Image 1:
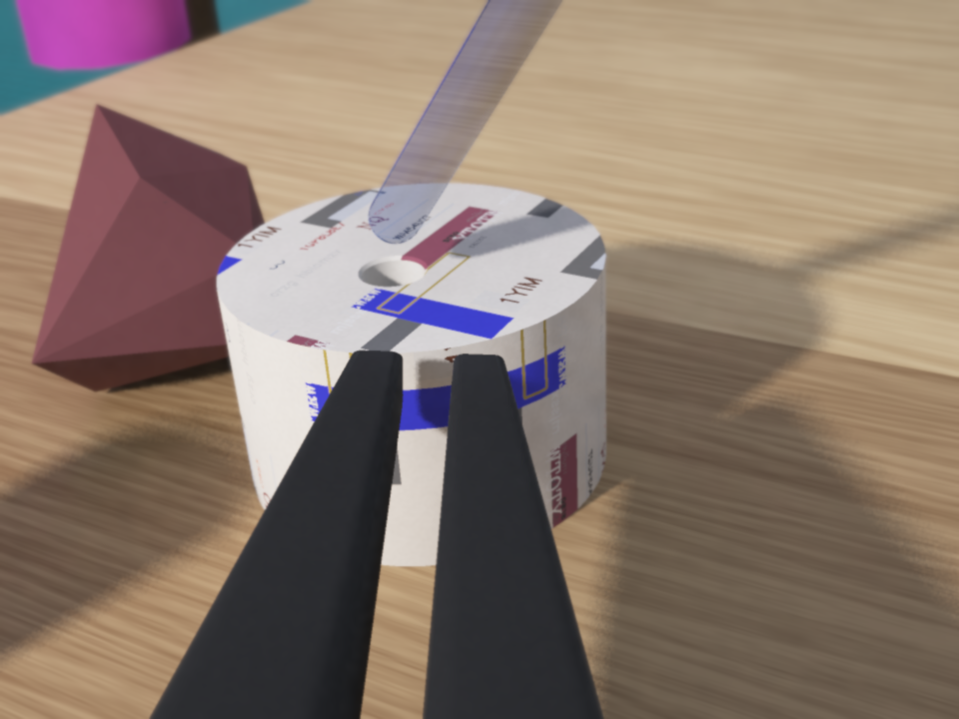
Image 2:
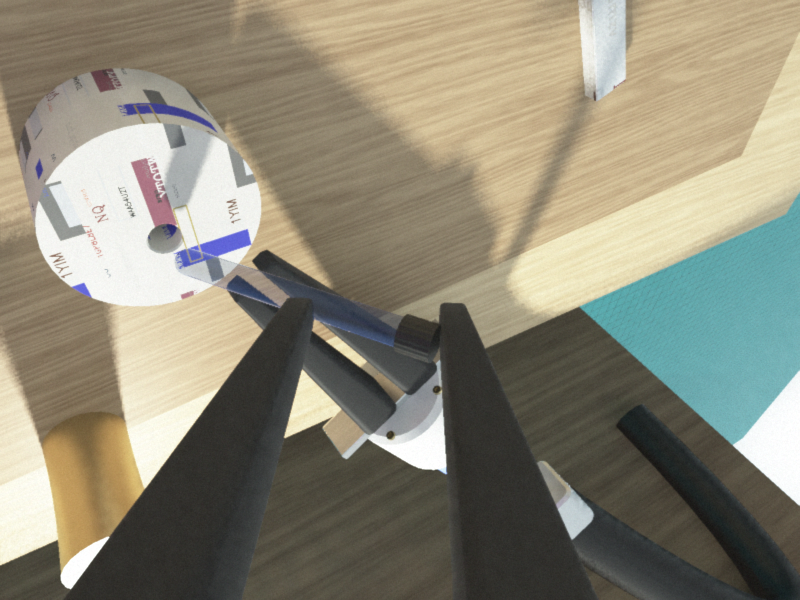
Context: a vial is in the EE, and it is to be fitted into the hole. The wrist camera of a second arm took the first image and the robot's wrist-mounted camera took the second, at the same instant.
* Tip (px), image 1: x=384, y=235
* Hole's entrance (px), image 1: x=393, y=270
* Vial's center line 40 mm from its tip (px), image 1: x=501, y=40
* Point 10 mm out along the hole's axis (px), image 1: x=387, y=216
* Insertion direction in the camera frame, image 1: [0.06, 0.86, 0.50]
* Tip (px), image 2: x=178, y=258
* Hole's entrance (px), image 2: x=165, y=238
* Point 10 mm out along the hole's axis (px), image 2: x=174, y=256
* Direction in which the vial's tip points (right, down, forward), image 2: [-0.90, -0.28, 0.32]
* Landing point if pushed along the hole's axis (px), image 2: x=171, y=244
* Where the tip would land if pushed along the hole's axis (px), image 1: x=389, y=279
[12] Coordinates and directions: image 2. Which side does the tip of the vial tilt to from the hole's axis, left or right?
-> Left
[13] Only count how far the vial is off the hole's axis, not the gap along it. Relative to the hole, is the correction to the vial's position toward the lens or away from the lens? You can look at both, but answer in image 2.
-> Toward the lens
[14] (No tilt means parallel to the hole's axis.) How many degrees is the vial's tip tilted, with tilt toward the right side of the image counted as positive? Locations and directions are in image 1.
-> -29°
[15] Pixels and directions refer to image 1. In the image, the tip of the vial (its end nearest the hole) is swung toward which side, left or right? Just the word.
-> left
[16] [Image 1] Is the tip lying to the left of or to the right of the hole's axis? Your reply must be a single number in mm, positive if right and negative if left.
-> -0.8
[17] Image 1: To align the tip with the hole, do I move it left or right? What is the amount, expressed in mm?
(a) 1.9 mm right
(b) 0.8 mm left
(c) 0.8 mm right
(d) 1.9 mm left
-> c
